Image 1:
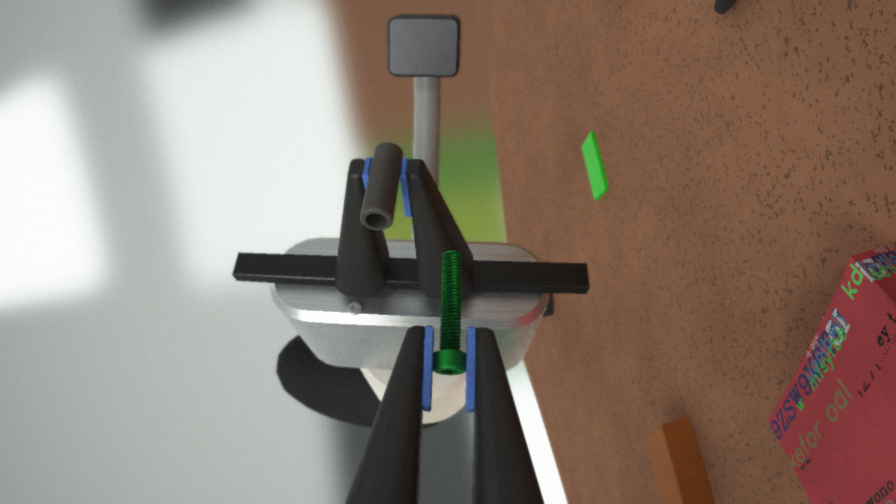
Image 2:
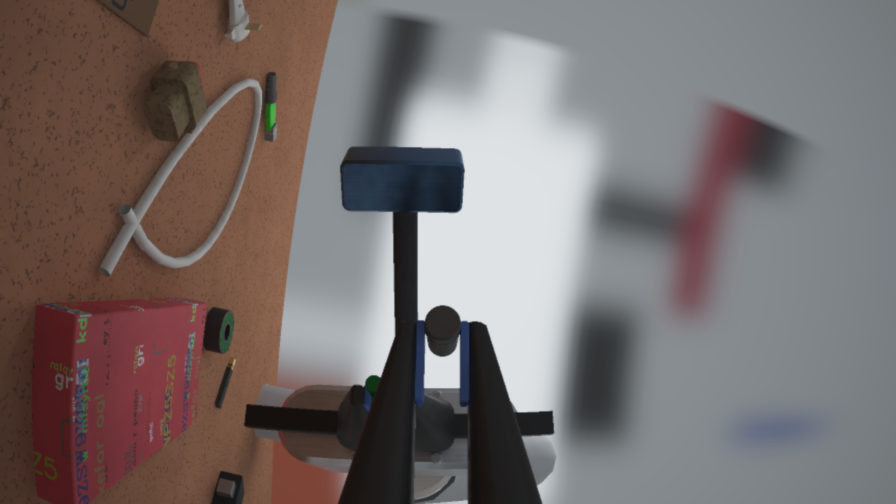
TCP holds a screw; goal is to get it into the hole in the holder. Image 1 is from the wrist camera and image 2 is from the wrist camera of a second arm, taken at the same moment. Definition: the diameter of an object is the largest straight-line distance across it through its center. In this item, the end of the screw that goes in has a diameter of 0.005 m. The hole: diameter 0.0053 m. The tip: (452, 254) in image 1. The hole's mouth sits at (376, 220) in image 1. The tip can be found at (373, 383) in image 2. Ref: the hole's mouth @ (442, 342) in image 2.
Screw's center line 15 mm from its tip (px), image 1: (450, 311)
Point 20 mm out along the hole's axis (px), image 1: (363, 293)
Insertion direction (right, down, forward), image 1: [0.04, -0.79, 0.61]
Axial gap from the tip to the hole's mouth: 0.9 mm
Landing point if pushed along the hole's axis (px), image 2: (373, 383)
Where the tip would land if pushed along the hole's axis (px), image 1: (452, 251)
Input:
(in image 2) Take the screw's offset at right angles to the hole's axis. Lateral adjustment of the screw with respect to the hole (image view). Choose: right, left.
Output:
Right
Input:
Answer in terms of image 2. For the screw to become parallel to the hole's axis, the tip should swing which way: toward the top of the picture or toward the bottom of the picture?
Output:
Down
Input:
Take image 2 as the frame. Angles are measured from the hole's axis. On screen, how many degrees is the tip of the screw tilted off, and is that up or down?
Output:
8.6°, up
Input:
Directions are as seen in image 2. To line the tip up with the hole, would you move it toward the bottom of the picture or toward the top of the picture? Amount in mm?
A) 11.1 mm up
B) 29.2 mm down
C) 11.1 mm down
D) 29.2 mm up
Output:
A
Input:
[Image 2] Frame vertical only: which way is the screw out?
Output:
Toward the bottom
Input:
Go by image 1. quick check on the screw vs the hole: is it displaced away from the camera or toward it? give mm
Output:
away from the camera, 9.0 mm
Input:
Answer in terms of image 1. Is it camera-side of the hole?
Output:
No.
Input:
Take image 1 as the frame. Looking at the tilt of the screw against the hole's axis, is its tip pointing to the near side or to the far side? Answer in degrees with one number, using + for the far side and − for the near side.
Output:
-8.4
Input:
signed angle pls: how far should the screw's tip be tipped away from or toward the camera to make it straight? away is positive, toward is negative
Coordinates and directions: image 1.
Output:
+8.4°
